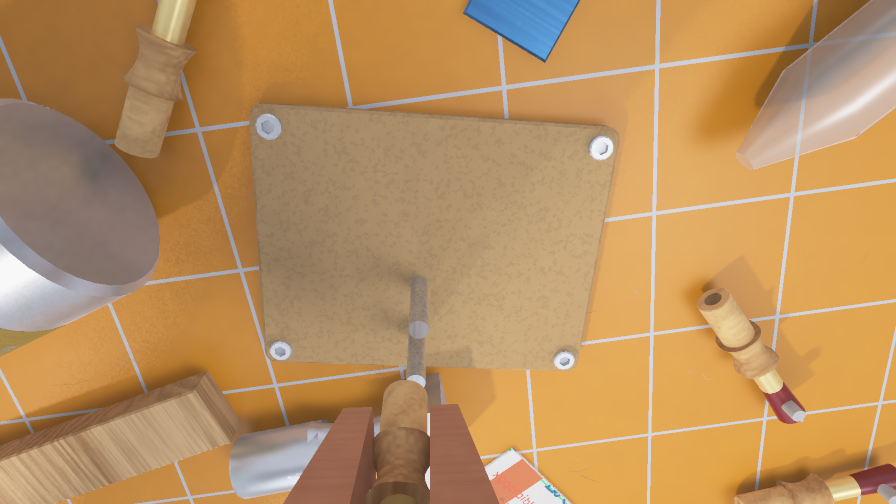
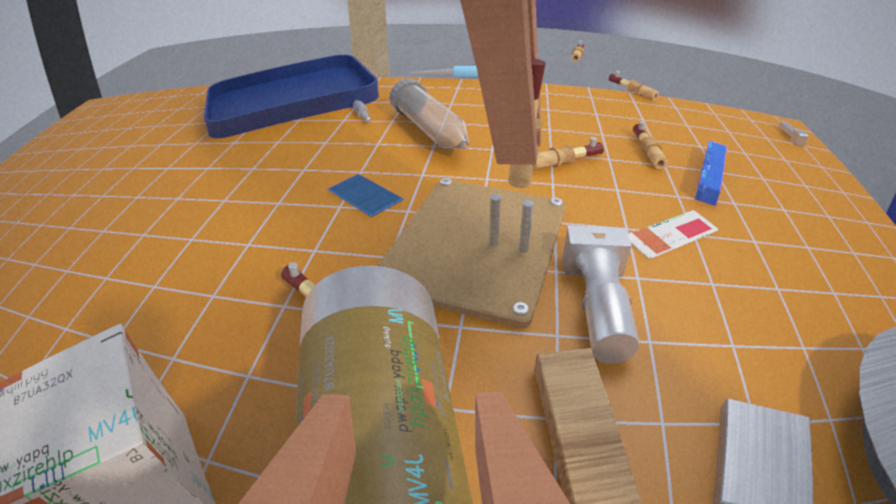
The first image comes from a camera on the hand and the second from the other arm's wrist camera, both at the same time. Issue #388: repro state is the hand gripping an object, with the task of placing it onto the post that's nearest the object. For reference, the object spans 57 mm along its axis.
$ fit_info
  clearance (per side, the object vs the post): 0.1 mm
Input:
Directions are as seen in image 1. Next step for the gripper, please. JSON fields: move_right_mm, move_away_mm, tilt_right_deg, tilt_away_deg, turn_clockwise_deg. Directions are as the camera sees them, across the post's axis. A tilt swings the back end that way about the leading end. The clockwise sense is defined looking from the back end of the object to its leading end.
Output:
{"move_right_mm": 2.3, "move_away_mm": 4.5, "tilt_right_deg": 0, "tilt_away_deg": -3, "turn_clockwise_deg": 0}
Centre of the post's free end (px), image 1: [415, 383]
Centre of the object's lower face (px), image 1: [405, 396]
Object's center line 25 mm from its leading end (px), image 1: [400, 486]
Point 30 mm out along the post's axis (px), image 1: [413, 472]
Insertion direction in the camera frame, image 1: [-0.05, -0.36, 0.93]
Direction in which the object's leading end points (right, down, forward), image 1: [-0.04, -0.41, 0.91]
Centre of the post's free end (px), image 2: [528, 203]
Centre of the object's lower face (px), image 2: [519, 182]
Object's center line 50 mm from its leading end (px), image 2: [532, 77]
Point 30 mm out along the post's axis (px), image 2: [533, 145]
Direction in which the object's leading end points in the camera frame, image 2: [-0.04, 0.76, 0.65]
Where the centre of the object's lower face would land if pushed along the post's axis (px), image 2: [517, 204]
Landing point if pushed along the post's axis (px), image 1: [406, 368]

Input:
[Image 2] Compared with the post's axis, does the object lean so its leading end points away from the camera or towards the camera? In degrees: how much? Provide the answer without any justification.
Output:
Away, 1°
